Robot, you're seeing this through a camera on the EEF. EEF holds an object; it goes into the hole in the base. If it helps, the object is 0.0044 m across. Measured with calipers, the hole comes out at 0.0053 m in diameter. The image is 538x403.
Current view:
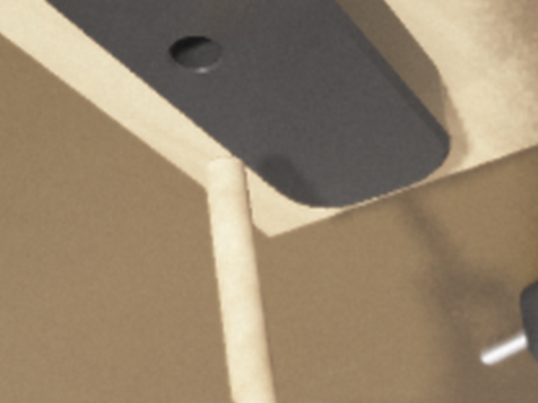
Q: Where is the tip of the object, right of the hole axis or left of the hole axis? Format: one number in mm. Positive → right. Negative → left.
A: 2.8

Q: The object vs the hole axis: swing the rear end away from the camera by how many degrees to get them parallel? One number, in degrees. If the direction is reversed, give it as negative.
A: 0.5

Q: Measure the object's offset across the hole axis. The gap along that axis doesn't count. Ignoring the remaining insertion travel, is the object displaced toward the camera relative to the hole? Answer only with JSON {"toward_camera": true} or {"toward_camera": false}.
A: {"toward_camera": false}

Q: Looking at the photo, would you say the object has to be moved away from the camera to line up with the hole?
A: No

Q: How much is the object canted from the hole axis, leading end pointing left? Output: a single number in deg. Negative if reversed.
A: 5.2

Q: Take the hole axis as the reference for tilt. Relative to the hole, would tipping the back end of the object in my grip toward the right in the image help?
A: No
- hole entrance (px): (195, 55)
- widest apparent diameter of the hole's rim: 51 px
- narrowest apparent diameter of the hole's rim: 33 px
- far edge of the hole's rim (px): (196, 71)
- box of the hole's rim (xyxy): [170, 38, 221, 71]
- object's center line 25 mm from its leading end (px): (252, 379)
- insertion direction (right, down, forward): [-0.03, -0.89, 0.46]
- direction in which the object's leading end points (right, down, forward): [-0.13, -0.88, 0.46]
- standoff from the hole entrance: 8.5 mm
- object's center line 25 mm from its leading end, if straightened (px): (229, 381)
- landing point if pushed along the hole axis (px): (222, 98)
